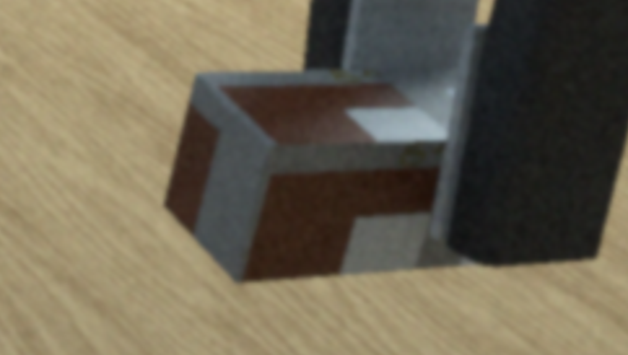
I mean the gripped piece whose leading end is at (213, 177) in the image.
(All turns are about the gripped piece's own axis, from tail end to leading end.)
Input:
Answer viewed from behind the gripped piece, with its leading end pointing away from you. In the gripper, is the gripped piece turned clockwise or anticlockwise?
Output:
Anticlockwise
